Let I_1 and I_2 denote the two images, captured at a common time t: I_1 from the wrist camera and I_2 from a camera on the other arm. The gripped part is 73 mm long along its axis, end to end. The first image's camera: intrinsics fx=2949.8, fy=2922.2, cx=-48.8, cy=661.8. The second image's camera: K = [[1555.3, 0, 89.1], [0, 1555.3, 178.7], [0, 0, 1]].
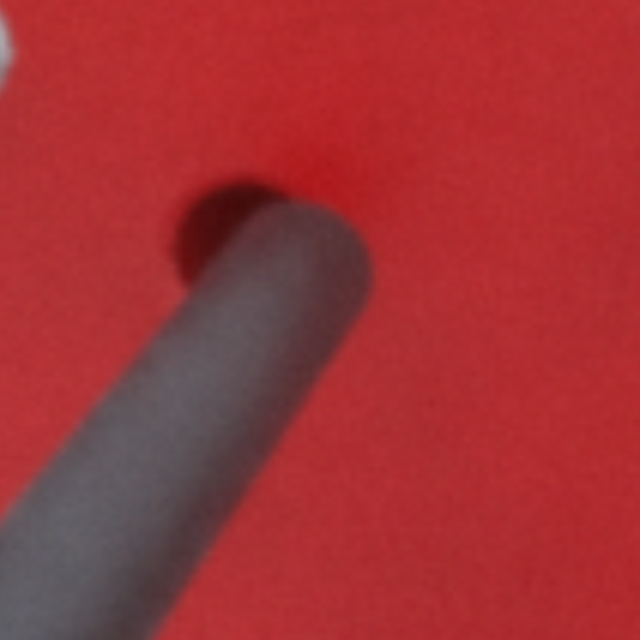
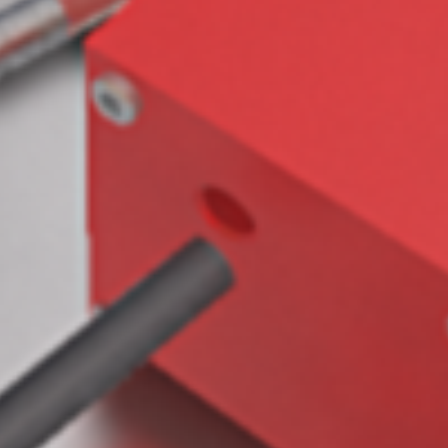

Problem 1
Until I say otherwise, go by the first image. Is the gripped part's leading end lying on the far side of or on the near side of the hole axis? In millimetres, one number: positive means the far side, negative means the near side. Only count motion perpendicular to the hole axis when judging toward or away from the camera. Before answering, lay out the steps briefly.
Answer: The first image: tip at (300, 273), hole at (244, 257)
The second image: tip at (212, 262), hole at (224, 214)
Let g be the gap along the axis, d the offset away from the first image's camera, and s the offset to the right in the first image
s ≈ 3.1 mm
In the first image it looks 0.1 mm out along the axis: 0.3 g + 0.95 d - 0.03 s = 0.1
In the second image it looks 5.1 mm out along the axis: 0.88 g + 0.47 d - 0.07 s = 5.1
Solving: g = 7.1 mm, d = -2.1 mm
Final answer: -2.1

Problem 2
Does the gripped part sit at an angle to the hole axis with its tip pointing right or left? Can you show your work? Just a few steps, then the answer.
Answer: Tip at (300, 273)
30 mm back along its center line: (157, 468)
If it were straight, that would be at (257, 484)
The difference has a component of 100.4 px left
At about 23.35 px/mm, that's 100.4 / 23.35 = 4.3 mm
Its rear end leans asin(4.3 / 30) = 8° that way, so its tip points right
Final answer: right

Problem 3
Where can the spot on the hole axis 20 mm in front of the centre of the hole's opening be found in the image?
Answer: (212, 379)

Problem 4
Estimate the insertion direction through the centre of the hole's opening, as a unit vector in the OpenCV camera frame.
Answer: [0.17, -0.42, 0.89]

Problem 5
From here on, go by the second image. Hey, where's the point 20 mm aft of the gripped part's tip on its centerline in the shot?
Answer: (87, 365)

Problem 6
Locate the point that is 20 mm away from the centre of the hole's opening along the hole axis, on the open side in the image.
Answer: (122, 327)

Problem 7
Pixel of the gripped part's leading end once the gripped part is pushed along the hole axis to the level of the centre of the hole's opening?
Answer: (248, 222)

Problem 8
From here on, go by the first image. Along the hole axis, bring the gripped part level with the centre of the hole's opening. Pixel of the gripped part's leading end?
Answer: (308, 233)
